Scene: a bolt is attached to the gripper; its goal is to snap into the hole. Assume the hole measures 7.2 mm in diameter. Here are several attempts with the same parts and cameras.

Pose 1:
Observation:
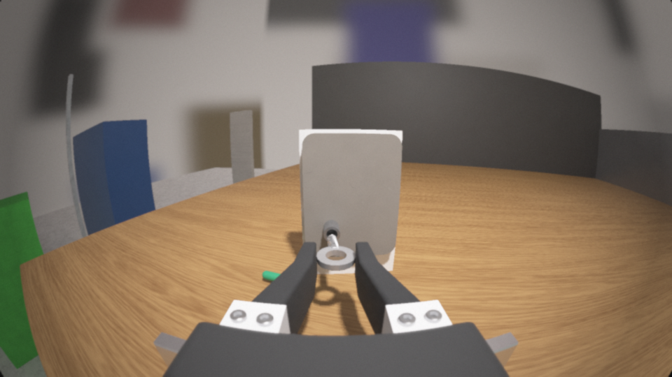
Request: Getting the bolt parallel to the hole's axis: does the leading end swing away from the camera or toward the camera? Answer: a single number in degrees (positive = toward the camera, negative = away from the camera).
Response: -2

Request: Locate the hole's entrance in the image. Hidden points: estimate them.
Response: (331, 234)

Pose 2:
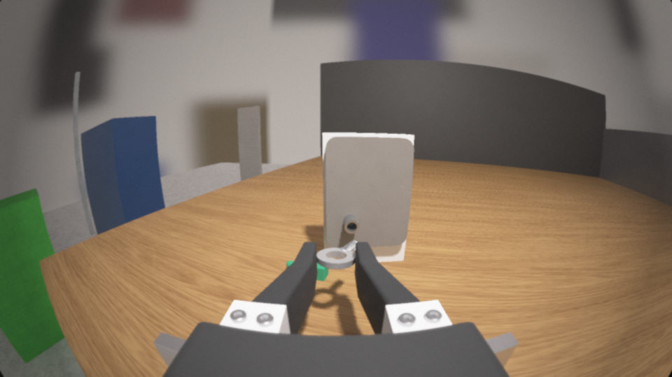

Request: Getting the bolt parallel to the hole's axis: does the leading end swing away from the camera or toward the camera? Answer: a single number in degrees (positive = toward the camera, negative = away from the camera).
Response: 15

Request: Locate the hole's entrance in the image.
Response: (351, 227)
